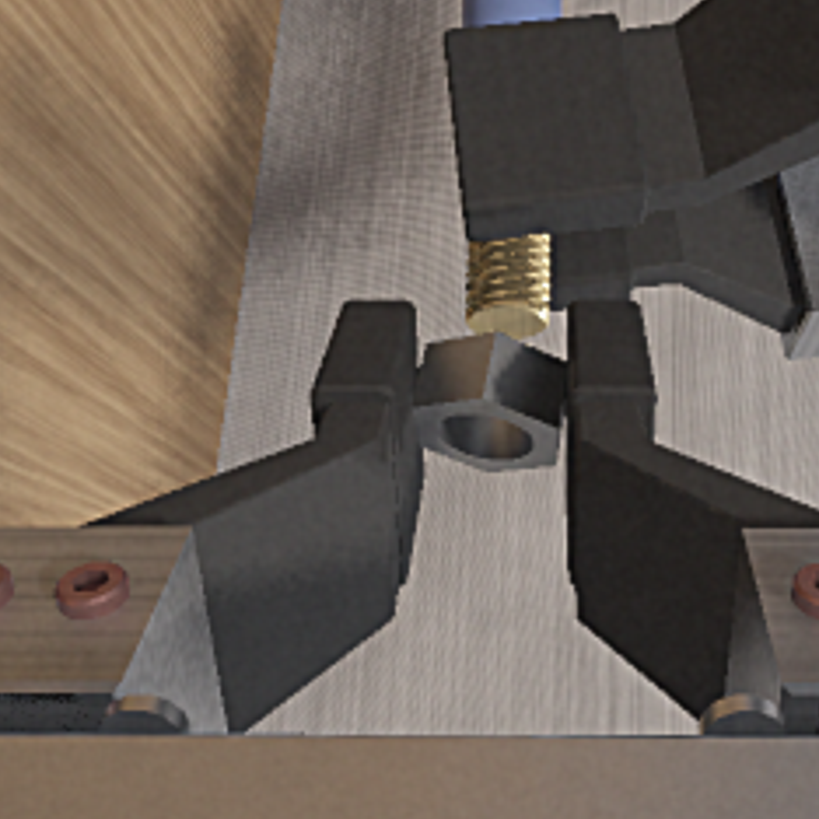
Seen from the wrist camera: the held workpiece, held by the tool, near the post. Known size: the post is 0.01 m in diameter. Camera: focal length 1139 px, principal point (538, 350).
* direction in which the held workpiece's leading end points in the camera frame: [0.15, -0.85, 0.51]
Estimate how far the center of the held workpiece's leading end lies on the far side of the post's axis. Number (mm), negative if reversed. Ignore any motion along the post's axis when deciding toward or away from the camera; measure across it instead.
1.1
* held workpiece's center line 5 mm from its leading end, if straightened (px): (497, 413)
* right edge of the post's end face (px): (548, 324)
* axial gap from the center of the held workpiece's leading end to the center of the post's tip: 5.5 mm
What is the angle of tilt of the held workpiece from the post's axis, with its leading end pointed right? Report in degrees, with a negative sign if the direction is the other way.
9
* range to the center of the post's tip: 13.1 cm
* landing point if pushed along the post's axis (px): (499, 327)
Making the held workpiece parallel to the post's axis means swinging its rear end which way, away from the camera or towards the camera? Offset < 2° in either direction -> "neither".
away
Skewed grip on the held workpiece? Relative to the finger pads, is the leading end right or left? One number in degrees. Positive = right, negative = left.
9
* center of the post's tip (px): (507, 324)
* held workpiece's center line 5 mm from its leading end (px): (491, 410)
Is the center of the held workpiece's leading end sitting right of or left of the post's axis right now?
left
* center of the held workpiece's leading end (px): (498, 371)
